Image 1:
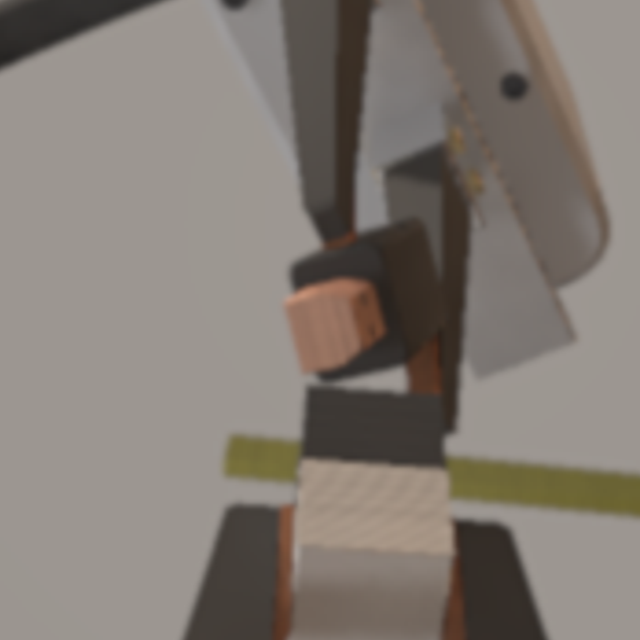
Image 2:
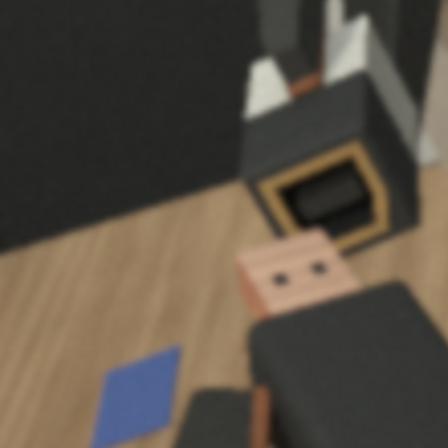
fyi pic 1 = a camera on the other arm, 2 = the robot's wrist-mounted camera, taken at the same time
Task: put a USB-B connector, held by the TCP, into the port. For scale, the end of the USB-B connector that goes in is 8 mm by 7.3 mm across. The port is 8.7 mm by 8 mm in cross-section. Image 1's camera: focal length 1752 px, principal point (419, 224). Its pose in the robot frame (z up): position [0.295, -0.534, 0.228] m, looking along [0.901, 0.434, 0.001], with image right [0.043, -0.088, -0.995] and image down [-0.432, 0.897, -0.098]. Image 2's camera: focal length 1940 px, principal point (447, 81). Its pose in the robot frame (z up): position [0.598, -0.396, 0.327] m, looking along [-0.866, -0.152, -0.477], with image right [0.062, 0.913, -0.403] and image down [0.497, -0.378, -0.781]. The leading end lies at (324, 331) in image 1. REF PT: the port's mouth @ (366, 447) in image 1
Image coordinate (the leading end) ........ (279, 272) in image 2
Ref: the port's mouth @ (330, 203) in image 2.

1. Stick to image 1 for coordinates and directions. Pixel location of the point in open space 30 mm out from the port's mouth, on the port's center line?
(366, 299)
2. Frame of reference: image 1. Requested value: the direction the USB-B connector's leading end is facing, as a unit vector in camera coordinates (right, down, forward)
[-0.17, 0.10, -0.98]
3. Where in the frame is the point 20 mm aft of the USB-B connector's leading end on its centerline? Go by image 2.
(365, 405)
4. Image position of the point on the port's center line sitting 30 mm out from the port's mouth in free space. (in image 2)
(323, 379)
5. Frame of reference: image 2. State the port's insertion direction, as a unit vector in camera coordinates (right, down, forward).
[-0.03, -0.44, 0.90]
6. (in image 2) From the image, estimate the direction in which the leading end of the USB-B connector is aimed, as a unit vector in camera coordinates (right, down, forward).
[-0.41, -0.46, 0.78]
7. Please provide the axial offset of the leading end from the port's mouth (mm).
17.9 mm
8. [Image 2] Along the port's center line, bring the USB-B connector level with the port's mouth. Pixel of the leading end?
(288, 175)
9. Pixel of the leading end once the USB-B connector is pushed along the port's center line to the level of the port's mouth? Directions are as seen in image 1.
(321, 423)
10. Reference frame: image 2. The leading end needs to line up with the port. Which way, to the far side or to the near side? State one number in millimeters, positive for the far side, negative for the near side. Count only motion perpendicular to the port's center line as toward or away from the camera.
+2.9
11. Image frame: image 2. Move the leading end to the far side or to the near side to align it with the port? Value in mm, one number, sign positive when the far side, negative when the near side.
+2.9
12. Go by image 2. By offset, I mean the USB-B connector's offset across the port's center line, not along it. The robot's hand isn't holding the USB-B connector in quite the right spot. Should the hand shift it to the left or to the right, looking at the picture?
It should shift it to the right.
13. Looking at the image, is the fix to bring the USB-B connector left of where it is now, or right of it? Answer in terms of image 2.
The fix is to bring it right.
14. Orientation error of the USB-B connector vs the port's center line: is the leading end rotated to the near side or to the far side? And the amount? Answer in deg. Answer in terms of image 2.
near side, 2.3°
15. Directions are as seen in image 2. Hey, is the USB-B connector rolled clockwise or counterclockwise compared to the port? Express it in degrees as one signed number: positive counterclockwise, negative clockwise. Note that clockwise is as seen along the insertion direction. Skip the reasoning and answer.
-22.3
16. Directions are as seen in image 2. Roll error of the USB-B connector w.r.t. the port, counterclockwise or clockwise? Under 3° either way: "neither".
clockwise
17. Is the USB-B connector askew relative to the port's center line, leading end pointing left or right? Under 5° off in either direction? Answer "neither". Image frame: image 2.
left
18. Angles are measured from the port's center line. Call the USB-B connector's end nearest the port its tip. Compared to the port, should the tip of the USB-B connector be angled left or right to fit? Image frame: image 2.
Right.
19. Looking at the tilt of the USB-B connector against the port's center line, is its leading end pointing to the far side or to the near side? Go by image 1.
near side
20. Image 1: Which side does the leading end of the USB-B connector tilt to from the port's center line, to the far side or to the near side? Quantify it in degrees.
near side, 20.0°
